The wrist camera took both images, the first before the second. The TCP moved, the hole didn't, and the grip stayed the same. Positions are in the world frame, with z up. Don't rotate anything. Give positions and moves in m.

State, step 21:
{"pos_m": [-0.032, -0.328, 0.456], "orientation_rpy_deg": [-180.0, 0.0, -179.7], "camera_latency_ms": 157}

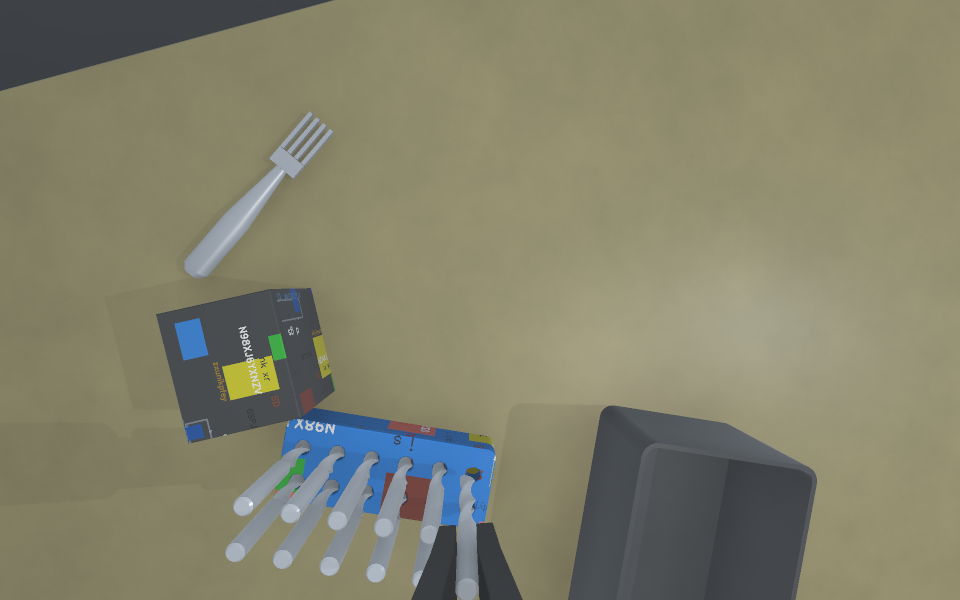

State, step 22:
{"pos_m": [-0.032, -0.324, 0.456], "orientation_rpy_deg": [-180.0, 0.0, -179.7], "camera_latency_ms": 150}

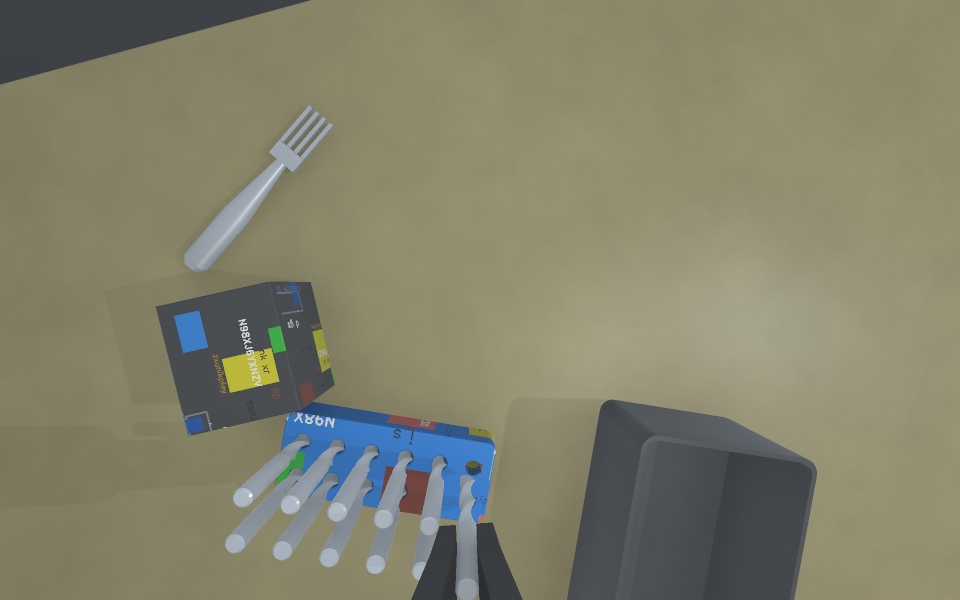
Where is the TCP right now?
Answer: [-0.032, -0.324, 0.456]
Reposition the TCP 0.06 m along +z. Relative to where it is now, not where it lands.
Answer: [0.000, 0.000, 0.060]
